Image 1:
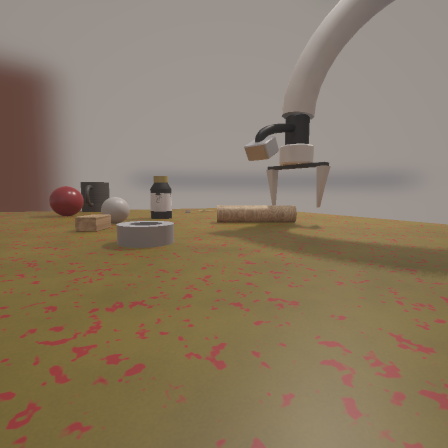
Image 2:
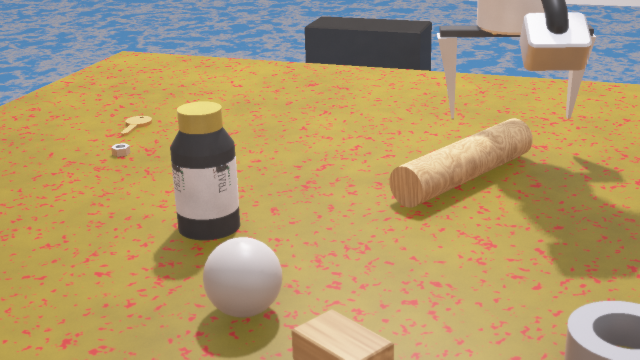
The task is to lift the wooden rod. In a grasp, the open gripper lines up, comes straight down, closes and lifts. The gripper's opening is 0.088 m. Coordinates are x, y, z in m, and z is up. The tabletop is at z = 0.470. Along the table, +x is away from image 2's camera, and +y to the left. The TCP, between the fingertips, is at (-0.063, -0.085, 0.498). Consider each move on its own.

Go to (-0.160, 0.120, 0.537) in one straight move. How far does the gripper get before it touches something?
All the way

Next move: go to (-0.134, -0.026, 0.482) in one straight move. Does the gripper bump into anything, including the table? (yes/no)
no

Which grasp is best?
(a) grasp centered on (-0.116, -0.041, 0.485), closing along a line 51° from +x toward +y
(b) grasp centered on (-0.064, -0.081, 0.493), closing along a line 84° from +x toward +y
(a)

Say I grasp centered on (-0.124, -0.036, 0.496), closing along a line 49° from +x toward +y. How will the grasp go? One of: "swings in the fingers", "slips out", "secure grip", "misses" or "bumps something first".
slips out

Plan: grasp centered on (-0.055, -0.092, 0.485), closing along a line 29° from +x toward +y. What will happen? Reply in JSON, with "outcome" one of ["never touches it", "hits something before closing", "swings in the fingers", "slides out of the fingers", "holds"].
{"outcome": "never touches it"}

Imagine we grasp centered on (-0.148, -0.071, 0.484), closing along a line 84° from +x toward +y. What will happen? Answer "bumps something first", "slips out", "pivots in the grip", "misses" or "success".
bumps something first

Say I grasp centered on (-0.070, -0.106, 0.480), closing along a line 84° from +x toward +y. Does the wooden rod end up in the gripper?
No

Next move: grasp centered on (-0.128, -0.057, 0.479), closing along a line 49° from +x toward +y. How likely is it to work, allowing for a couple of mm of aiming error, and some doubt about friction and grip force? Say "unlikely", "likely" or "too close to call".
likely

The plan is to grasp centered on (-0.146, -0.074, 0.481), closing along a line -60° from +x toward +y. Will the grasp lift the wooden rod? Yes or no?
No

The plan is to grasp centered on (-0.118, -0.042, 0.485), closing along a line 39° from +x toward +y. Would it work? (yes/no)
yes
